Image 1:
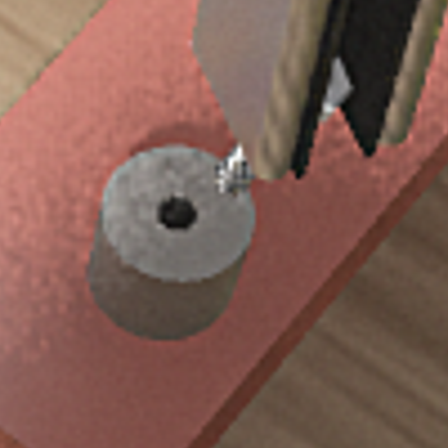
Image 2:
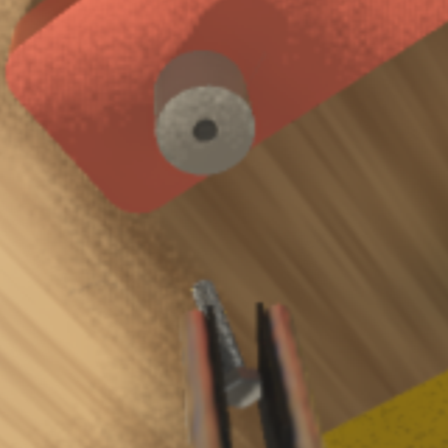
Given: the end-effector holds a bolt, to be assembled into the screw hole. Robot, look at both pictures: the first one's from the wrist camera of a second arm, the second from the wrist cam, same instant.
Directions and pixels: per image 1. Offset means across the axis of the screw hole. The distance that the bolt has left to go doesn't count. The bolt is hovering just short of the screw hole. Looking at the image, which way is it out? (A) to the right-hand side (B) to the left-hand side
A
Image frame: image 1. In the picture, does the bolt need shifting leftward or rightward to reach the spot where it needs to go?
It needs shifting leftward.
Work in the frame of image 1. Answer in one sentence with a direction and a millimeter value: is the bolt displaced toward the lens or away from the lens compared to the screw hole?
It is displaced 9.1 mm toward the lens.
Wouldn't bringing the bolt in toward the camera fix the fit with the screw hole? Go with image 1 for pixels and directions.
No
